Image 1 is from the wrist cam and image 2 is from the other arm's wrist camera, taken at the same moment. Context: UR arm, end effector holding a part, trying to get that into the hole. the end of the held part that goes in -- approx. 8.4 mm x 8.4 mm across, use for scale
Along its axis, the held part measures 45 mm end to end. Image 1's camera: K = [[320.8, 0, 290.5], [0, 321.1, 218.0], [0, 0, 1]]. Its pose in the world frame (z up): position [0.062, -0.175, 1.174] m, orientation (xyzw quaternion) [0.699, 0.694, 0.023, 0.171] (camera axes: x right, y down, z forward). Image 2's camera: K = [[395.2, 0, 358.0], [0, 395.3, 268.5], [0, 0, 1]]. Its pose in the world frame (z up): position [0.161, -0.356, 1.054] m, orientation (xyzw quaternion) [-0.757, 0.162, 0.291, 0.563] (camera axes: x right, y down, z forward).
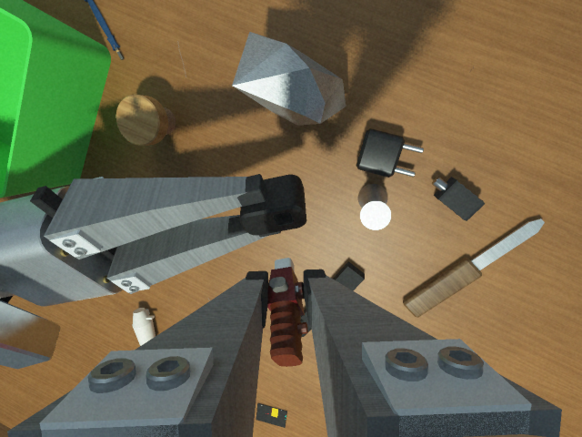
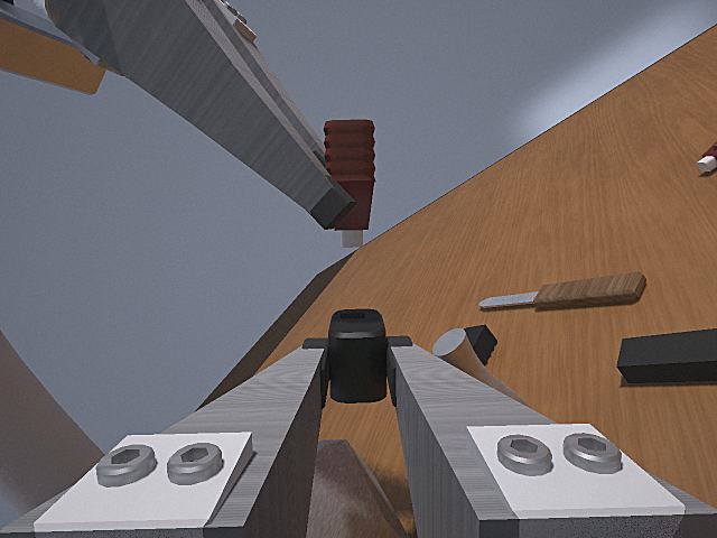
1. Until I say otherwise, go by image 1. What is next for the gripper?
It's lined up and straight, so push it straight in.

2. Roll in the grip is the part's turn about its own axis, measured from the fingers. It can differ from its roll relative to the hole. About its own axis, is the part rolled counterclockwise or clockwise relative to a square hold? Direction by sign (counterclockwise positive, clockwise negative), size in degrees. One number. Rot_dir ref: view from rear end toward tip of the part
14

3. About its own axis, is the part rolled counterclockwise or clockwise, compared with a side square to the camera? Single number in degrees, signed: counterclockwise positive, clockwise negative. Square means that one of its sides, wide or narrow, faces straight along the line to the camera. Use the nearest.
14
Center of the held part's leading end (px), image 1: (284,262)
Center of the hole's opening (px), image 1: (283,219)
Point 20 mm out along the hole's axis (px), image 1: (284,250)
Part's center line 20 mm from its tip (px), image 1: (285,301)
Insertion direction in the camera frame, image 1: [-0.03, -0.78, 0.62]
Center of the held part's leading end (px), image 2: (351,246)
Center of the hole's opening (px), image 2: (353,315)
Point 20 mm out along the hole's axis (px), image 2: (352,264)
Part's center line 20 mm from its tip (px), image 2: (350,193)
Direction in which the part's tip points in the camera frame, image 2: [0.02, 0.99, 0.13]
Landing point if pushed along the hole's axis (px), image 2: (353,315)
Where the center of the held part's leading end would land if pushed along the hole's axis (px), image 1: (283,219)
